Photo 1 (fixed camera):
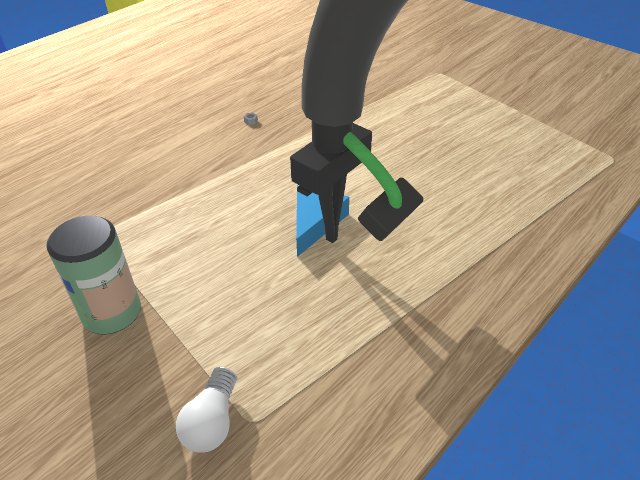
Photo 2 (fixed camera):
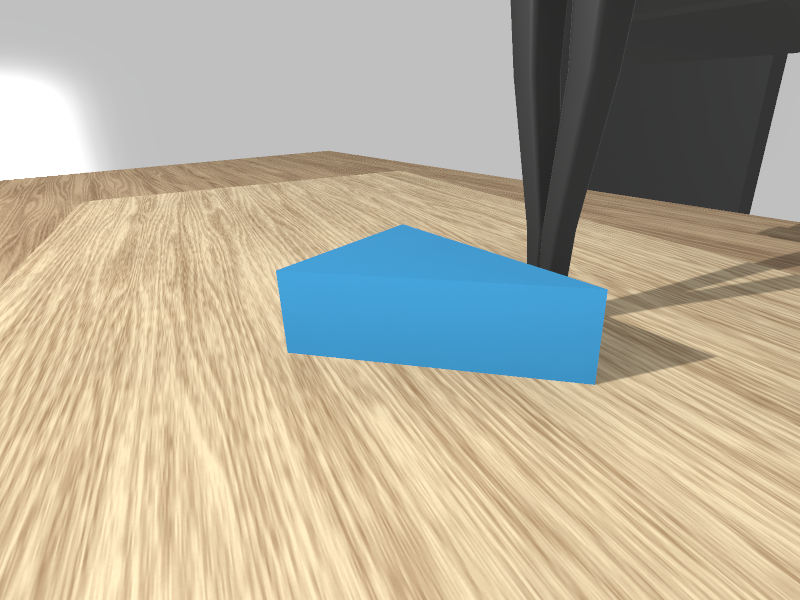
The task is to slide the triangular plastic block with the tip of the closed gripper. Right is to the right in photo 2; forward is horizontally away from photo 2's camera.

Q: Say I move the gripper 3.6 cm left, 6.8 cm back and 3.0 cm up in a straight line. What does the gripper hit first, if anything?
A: The triangular plastic block
